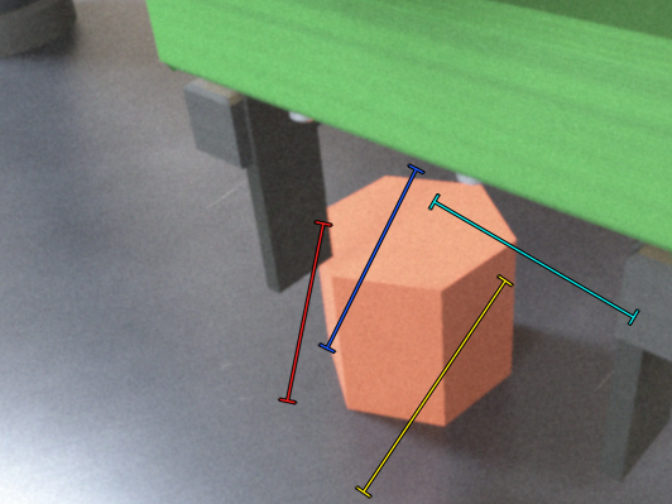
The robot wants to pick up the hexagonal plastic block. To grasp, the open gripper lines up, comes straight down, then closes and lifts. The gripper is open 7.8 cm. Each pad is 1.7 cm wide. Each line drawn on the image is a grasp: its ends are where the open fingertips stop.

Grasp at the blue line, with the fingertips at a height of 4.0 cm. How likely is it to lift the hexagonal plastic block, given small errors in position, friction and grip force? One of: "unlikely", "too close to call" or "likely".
likely
